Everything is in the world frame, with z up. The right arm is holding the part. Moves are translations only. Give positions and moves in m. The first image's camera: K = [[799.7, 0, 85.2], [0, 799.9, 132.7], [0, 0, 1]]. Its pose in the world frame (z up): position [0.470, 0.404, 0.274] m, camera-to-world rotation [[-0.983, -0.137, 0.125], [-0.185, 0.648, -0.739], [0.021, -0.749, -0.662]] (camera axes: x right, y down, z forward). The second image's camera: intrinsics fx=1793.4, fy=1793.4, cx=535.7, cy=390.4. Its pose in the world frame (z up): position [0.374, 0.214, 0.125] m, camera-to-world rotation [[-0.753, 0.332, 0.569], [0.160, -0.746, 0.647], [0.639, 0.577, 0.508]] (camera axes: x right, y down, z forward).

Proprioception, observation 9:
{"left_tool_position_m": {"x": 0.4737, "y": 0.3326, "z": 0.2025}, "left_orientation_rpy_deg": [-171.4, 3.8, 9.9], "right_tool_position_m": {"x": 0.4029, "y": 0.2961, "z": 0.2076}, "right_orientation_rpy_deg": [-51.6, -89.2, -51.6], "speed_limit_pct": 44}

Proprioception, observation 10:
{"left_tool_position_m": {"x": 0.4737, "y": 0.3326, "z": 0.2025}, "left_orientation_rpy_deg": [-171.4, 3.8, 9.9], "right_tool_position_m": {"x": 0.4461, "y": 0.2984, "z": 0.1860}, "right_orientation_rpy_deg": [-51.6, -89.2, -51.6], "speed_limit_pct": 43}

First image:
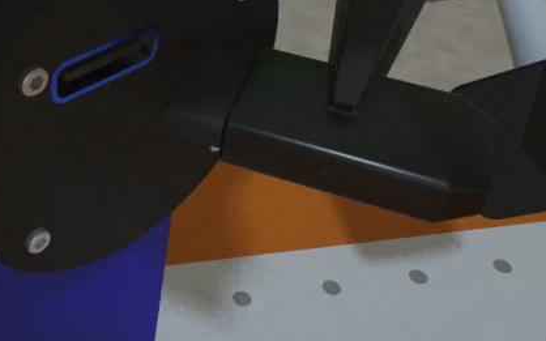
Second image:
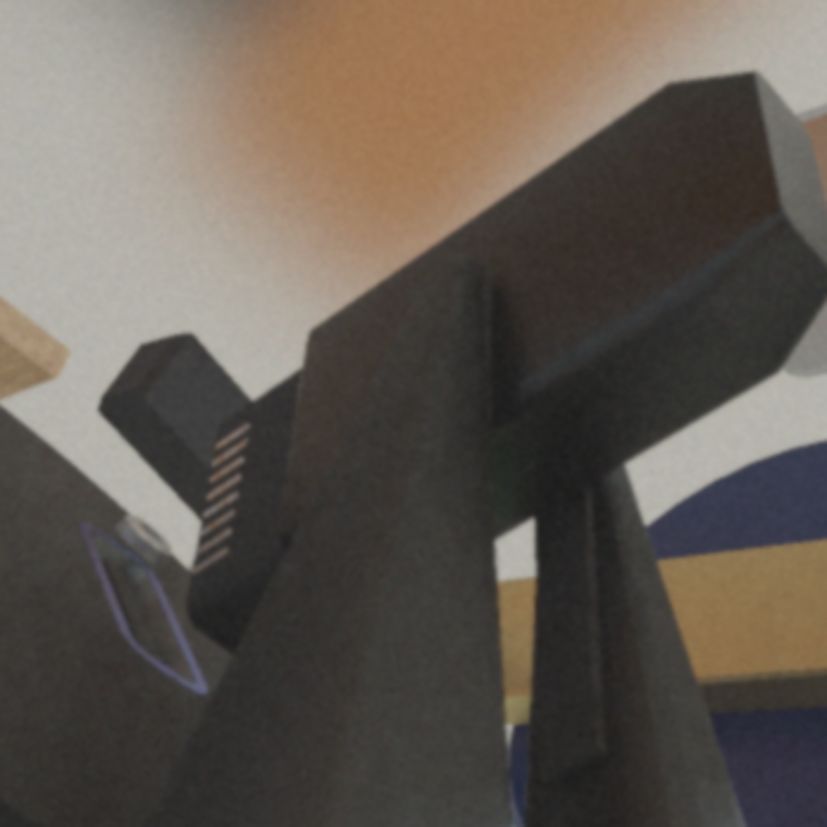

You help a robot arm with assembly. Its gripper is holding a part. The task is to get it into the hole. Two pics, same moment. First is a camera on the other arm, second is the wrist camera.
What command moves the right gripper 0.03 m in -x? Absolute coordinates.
{"x": 0.4161, "y": 0.2984, "z": 0.1860}
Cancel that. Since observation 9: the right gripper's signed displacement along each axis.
{"x": 0.0432, "y": 0.0023, "z": -0.0216}
